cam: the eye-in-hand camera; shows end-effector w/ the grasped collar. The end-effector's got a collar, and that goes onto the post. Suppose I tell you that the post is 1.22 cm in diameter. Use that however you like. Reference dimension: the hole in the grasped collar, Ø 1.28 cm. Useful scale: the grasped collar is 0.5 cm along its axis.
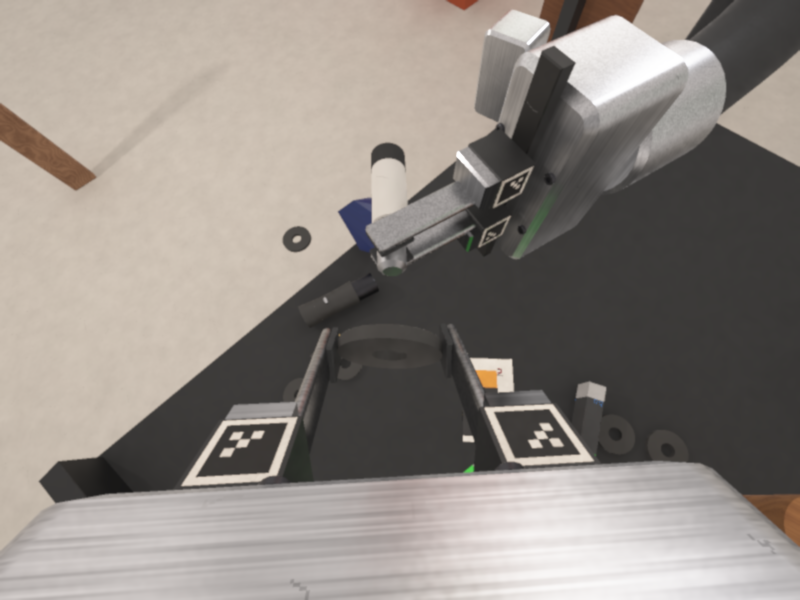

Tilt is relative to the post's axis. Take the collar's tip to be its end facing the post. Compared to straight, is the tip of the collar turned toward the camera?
No
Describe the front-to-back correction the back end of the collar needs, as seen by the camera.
Leaning away from the camera
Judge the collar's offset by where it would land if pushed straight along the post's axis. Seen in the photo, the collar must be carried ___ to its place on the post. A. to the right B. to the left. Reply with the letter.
A
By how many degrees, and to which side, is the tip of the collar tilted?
5° to the right
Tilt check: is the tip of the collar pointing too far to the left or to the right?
right
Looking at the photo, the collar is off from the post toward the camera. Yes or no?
Yes
